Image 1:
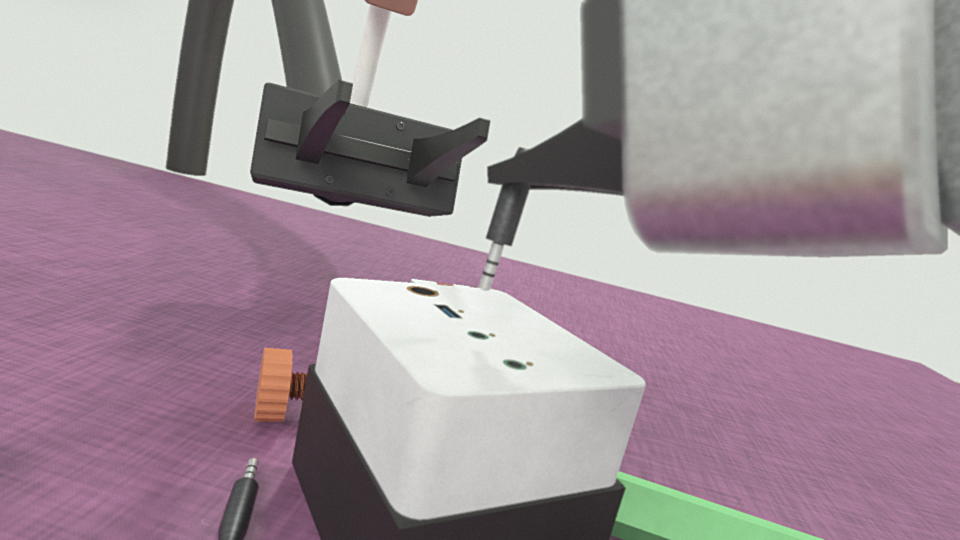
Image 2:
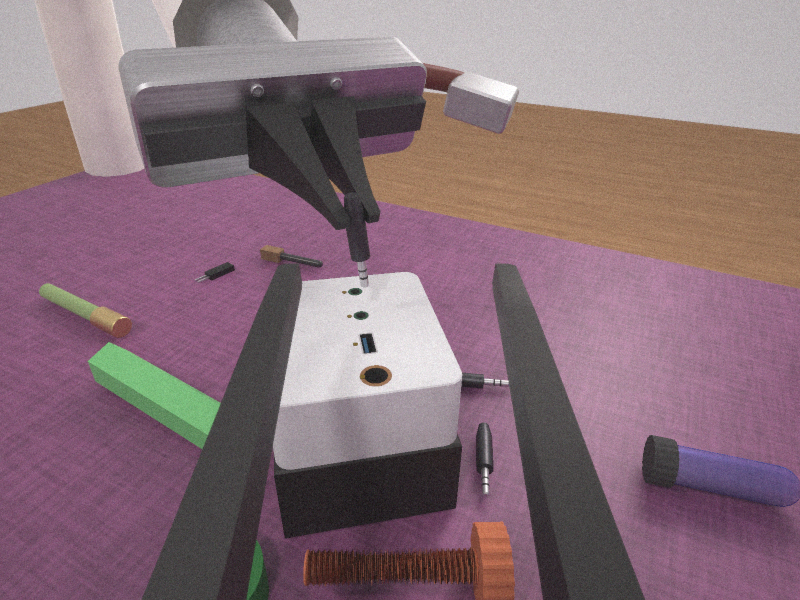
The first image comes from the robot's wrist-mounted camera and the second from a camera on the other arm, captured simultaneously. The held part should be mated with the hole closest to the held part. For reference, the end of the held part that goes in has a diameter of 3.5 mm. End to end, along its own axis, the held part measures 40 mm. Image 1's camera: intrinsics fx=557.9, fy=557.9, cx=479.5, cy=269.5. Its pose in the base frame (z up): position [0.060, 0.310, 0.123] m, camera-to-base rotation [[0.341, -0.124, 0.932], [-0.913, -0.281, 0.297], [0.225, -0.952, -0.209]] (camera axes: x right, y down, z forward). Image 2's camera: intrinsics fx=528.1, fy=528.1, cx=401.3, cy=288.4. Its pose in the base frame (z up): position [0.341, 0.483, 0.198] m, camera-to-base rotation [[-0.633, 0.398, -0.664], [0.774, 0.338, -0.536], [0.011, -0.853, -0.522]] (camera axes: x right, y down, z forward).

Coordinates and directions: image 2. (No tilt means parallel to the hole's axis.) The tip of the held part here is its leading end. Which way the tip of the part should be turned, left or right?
It should be turned to the left.
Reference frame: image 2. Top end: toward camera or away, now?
toward
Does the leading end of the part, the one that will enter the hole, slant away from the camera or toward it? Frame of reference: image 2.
away
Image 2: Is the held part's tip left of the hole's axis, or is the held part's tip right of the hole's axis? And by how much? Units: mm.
Right, 2.0 mm
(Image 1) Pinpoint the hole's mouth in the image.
(478, 335)
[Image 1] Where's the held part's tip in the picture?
(483, 289)
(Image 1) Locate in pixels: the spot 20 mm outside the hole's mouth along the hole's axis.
(493, 269)
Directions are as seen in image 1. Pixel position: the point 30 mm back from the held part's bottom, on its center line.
(515, 186)
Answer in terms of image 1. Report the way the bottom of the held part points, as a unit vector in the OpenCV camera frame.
[-0.29, 0.95, 0.12]
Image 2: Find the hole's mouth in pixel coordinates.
(361, 315)
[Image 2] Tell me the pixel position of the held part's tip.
(365, 285)
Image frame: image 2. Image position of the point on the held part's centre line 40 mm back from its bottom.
(351, 196)
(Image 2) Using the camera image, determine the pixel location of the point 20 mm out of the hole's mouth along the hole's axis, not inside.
(359, 274)
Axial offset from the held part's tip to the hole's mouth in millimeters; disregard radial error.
14.0 mm
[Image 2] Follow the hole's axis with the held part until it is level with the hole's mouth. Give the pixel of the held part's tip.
(365, 314)
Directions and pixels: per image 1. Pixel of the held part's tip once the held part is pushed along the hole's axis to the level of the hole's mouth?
(472, 336)
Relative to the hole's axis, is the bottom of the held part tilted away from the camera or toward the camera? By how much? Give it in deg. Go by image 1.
Toward, 5°
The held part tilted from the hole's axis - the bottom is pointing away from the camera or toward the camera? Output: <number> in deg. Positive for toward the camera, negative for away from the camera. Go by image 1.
5
